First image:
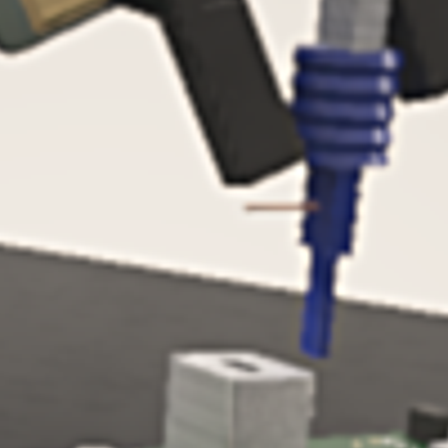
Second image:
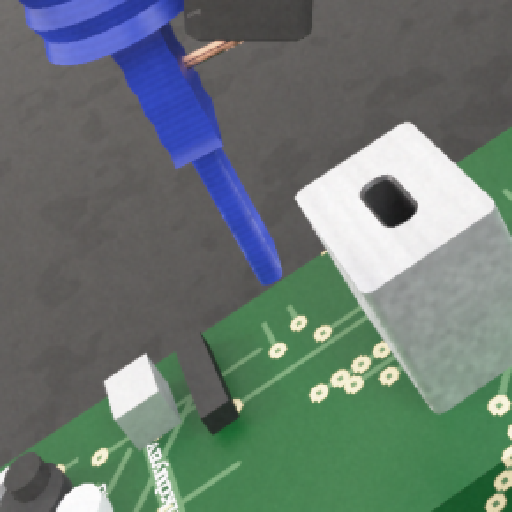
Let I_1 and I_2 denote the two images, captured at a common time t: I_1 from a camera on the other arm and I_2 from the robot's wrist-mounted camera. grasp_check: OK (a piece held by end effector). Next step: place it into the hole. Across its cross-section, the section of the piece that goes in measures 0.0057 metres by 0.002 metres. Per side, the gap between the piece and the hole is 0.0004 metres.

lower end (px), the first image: [313, 353]
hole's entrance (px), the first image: [241, 365]
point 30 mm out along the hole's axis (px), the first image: [263, 120]
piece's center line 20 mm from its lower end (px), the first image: [330, 198]
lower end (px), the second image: [268, 264]
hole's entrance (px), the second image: [388, 200]
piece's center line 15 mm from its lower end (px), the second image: [186, 117]
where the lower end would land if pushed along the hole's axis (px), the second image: [274, 274]
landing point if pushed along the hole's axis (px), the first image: [312, 362]

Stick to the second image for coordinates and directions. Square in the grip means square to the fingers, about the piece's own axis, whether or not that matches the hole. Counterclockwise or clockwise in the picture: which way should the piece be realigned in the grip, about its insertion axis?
clockwise

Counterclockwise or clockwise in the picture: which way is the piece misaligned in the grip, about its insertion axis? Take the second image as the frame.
counterclockwise

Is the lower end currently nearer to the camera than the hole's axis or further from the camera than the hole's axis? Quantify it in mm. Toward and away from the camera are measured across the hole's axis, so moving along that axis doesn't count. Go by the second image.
0.4 mm nearer

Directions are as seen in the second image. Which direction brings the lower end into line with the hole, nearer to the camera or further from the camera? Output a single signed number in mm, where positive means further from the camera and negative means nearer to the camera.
0.4

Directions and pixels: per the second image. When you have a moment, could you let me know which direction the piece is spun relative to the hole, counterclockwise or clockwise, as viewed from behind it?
Clockwise

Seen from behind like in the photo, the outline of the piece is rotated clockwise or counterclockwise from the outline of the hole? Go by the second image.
clockwise

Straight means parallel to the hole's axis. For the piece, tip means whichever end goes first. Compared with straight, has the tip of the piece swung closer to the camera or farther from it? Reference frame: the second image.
closer
